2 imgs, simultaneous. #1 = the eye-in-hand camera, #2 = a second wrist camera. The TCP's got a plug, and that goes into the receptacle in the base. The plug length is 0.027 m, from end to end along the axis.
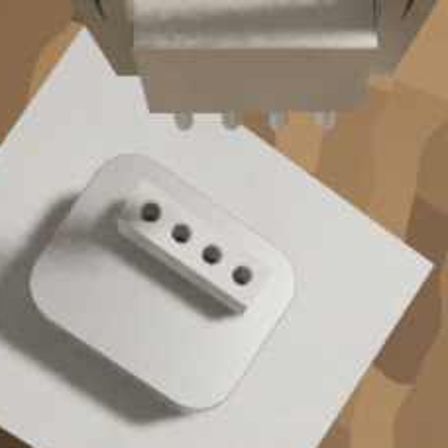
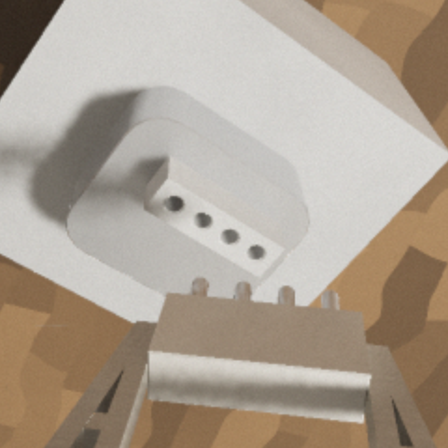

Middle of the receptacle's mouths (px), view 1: (196, 243)
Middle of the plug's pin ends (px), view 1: (254, 121)
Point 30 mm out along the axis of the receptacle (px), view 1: (206, 197)
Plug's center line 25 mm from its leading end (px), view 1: (254, 25)
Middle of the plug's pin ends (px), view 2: (265, 290)
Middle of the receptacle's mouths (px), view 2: (215, 229)
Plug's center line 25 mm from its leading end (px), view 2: (256, 379)
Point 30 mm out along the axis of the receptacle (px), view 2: (218, 311)
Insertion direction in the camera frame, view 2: [-0.06, -0.45, 0.89]
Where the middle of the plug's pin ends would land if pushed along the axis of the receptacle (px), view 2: (251, 190)
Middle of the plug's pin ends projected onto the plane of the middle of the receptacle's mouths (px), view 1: (231, 195)
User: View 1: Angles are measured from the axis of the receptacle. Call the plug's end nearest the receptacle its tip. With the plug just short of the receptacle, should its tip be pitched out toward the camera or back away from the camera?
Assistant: Back away from the camera
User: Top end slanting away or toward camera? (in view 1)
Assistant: away
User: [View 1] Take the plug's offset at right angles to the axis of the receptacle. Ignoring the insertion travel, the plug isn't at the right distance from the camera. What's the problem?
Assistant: It's too far from the camera.
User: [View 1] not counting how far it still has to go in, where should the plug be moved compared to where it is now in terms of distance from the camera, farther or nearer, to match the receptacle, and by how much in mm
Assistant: nearer, 12.6 mm
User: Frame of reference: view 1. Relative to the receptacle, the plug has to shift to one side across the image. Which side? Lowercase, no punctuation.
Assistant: left
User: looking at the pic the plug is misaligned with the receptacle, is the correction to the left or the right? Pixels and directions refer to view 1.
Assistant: to the left
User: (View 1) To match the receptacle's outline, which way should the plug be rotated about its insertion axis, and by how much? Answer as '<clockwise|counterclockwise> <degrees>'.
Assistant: clockwise 33.2
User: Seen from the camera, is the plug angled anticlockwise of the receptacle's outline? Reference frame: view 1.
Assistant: Yes
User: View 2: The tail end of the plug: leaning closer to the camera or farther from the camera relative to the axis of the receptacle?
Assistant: Closer
